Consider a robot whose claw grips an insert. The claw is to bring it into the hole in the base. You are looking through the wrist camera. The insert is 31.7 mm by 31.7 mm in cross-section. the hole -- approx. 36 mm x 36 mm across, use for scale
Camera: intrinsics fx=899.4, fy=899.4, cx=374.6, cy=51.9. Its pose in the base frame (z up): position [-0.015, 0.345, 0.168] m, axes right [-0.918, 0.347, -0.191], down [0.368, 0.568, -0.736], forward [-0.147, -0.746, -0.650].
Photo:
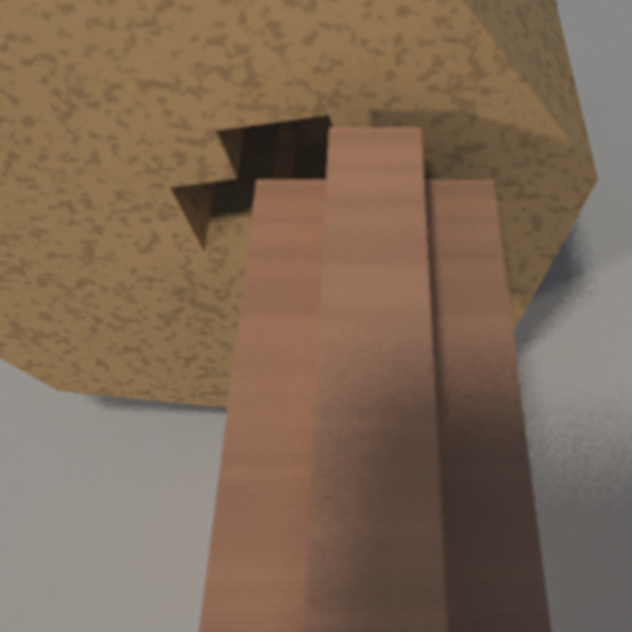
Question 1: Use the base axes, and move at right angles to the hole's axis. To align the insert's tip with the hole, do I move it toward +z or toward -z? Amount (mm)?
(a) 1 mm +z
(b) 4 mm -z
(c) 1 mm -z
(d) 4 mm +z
b

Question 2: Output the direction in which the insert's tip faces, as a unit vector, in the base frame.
[-0.35, -0.94, 0.00]

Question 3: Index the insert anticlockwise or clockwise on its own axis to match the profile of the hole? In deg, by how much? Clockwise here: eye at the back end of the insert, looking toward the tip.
anticlockwise, 11 degrees

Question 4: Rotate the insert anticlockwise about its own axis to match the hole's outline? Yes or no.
yes

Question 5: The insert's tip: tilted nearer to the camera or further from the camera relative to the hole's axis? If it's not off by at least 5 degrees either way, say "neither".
neither

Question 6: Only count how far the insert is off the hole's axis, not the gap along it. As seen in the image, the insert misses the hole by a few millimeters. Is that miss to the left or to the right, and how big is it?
To the right, 10 mm

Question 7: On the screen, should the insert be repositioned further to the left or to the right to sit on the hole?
It should be repositioned further to the left.

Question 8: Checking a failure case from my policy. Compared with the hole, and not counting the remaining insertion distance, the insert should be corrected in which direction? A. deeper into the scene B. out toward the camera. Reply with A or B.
A

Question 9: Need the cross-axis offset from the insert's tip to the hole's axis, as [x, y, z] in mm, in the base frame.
[10.7, -4.0, -4.0]

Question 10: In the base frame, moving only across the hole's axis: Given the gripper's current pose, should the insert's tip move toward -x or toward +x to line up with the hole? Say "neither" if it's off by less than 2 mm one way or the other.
+x
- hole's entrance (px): [304, 206]
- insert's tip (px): [375, 207]
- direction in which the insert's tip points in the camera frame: [0.00, -0.66, 0.75]
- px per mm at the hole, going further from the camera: 4.3
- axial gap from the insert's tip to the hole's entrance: 5 mm
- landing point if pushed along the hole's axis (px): [375, 179]
